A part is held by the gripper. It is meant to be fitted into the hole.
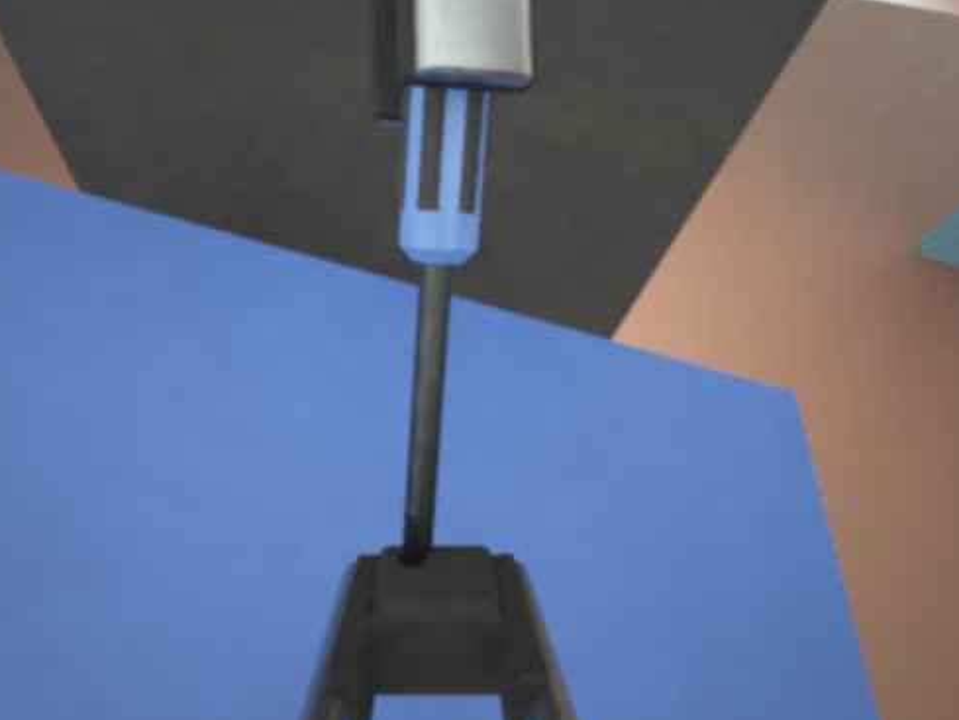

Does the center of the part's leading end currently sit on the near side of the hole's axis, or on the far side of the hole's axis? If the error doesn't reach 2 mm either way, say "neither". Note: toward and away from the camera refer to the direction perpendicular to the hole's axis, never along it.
far side
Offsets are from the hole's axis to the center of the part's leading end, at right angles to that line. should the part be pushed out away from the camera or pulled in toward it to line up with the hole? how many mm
pulled in toward the camera, 2.6 mm
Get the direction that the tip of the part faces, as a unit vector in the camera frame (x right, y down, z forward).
[-0.06, 0.99, 0.15]
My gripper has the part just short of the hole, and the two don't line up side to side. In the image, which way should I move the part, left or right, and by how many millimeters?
Left, 1.0 mm
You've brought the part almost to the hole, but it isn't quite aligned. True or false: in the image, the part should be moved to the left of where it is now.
True
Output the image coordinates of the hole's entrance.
(412, 558)
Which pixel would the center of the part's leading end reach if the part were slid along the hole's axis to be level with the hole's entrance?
(417, 551)
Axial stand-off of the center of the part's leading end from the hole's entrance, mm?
0.4 mm
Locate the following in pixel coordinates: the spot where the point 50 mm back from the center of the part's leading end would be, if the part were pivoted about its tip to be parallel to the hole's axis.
(413, 326)
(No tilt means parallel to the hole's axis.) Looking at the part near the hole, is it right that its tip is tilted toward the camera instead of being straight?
No
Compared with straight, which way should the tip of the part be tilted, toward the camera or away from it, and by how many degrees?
Toward the camera, 5°
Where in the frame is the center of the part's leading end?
(417, 549)
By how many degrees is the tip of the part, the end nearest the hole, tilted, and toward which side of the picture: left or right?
4° to the left
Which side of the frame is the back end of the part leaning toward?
Right
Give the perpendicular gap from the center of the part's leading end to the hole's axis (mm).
2.8 mm
